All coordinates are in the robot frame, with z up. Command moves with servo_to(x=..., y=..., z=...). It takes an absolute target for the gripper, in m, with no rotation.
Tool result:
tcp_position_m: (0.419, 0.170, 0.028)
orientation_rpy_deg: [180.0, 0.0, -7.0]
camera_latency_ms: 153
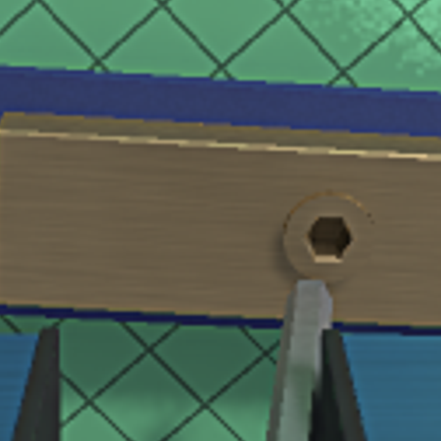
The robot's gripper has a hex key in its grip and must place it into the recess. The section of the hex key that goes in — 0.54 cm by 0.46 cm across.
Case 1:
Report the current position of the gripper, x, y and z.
(0.419, 0.170, 0.028)
